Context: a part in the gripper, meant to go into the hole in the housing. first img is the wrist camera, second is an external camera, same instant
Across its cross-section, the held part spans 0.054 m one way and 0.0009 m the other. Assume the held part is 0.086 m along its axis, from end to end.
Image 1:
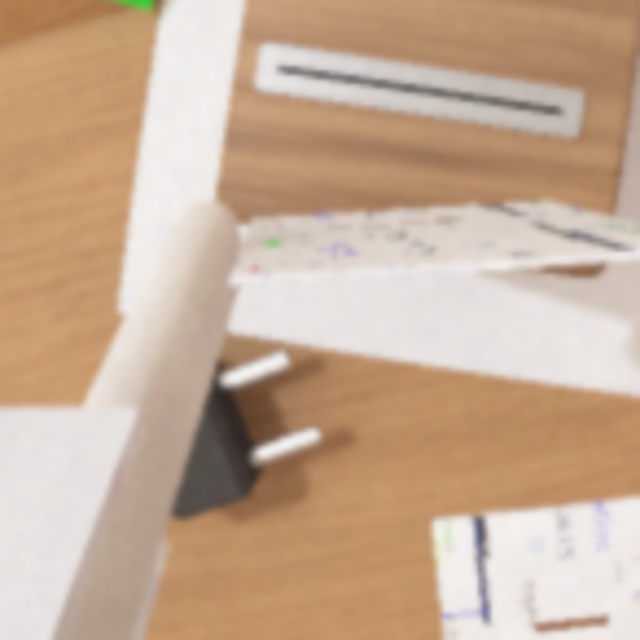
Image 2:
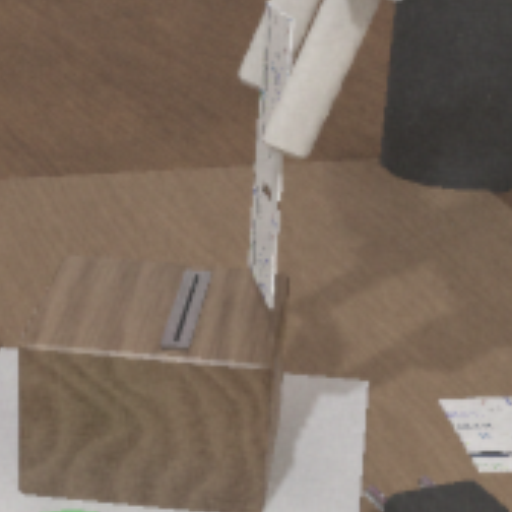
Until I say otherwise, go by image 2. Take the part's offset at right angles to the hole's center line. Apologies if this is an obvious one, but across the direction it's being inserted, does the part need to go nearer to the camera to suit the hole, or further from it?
further
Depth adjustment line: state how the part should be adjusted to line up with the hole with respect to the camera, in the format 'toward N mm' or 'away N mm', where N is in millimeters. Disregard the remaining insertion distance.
away 1 mm
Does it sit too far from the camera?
No.
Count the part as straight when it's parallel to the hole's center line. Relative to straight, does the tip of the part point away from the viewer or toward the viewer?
toward
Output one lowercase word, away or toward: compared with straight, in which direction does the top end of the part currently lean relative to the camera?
away
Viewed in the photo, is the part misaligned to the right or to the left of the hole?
Right
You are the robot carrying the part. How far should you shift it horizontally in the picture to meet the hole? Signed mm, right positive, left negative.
-23 mm
